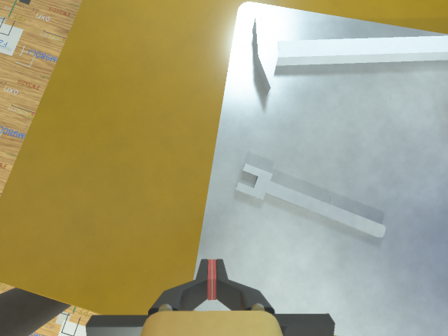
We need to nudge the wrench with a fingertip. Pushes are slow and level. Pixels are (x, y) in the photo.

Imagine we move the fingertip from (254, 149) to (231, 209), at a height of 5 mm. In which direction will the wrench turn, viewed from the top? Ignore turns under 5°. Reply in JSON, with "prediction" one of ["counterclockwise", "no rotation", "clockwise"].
{"prediction": "counterclockwise"}
